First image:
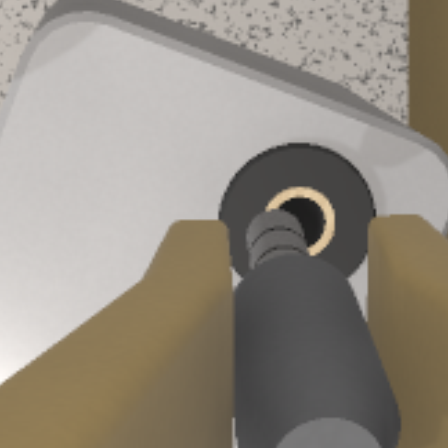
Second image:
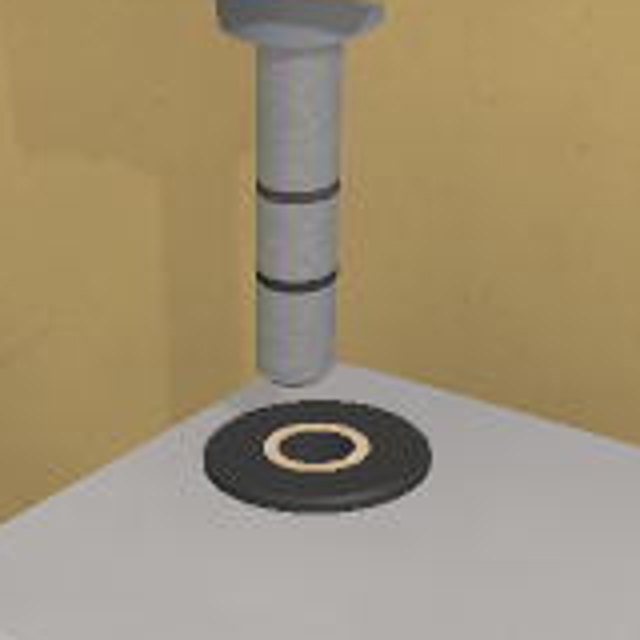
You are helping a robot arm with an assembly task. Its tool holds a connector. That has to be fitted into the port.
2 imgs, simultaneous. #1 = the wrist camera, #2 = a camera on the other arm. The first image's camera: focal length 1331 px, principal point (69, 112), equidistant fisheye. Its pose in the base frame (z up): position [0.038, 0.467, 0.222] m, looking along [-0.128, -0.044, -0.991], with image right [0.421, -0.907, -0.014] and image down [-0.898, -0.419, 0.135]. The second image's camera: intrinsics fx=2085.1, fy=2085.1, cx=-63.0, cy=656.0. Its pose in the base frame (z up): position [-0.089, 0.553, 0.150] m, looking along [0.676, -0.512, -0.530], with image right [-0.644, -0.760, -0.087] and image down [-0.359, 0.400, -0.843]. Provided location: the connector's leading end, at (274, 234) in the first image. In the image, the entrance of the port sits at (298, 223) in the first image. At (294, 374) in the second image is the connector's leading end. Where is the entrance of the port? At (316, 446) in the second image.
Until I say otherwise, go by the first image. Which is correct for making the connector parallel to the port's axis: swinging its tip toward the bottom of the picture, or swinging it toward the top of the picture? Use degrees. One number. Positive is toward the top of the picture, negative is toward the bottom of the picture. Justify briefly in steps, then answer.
Tip at (274, 234)
50 mm back along its center line: (311, 398)
If it were straight, that would be at (361, 378)
The difference has a component of 19.6 px toward the bottom of the picture
At about 12.07 px/mm, that's 19.6 / 12.07 = 1.6 mm
Its back end leans asin(1.6 / 50) = 2° that way, so its tip points toward the top of the picture
=> -2
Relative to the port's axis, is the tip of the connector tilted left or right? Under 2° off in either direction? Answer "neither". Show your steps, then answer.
Tip at (274, 234)
50 mm back along its center line: (311, 398)
If it were straight, that would be at (361, 378)
The difference has a component of 48.1 px left
At about 12.66 px/mm, that's 48.1 / 12.66 = 3.8 mm
Its back end leans asin(3.8 / 50) = 4° that way, so its tip points right
=> right
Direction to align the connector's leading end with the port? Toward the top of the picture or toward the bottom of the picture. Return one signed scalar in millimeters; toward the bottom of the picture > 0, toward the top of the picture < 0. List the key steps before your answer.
Tip at (274, 234), port at (298, 223)
Gap along the axis ≈ 8.6 mm
Pushed straight in, it lands at (264, 218)
Its miss has a component of 5.6 px toward the top of the picture
Scale that way ≈ 8.1 px/mm
Offset = 5.6 / 8.1 = 0.7 mm
=> 0.7
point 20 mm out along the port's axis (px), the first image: (327, 264)
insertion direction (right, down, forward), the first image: [0.01, -0.13, 0.99]
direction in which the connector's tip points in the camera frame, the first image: [0.09, -0.17, 0.98]
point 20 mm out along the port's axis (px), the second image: (318, 224)
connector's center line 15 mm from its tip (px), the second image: (297, 204)
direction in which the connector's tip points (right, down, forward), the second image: [0.09, 0.80, 0.60]
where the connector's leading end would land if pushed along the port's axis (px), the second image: (294, 467)
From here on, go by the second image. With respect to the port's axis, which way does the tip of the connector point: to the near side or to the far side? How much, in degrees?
5° to the far side
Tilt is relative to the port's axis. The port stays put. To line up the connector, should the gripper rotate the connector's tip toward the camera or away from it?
Rotate the tip 5° toward the camera.
